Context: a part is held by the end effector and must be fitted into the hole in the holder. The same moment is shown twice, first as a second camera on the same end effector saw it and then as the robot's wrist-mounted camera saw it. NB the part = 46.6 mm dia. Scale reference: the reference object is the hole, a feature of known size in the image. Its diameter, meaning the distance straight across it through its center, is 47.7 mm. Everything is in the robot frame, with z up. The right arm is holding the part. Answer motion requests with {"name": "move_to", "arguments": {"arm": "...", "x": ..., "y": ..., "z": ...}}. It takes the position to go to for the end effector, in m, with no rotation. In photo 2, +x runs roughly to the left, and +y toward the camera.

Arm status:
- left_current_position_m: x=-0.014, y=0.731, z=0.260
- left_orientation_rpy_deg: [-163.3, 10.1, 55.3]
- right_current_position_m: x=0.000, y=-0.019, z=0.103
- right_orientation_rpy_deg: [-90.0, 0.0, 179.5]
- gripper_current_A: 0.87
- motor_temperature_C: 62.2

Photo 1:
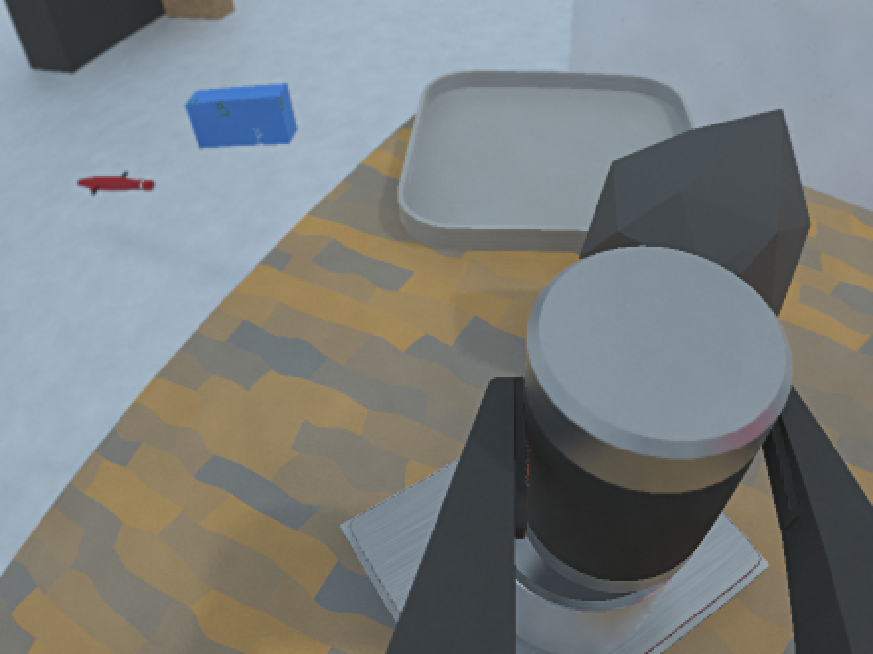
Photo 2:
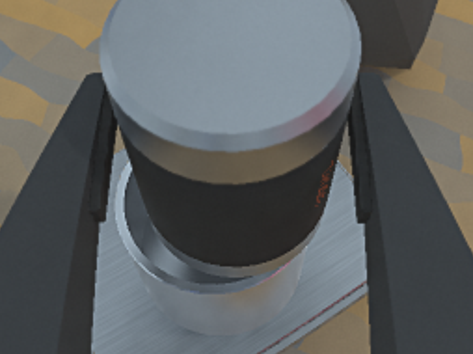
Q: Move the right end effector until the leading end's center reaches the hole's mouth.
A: {"name": "move_to", "arguments": {"arm": "right", "x": 0.006, "y": -0.018, "z": 0.103}}
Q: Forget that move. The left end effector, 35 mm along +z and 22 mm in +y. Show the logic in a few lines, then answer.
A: Now at x=-0.014, y=0.731, z=0.260
Move by x=0.000, y=0.022, z=0.035
x: -0.014 + 0.000 = -0.014
y: 0.731 + 0.022 = 0.753
z: 0.260 + 0.035 = 0.295
Answer: {"name": "move_to", "arguments": {"arm": "left", "x": -0.014, "y": 0.753, "z": 0.295}}
